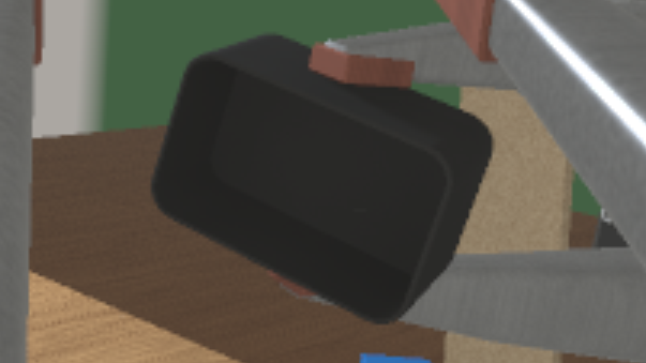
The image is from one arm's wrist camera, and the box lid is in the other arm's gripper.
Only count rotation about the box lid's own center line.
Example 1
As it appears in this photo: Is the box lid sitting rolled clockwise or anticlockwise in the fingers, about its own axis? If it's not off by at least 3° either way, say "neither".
clockwise

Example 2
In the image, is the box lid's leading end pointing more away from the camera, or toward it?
toward

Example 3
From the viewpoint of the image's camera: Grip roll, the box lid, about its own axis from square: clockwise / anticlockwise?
clockwise
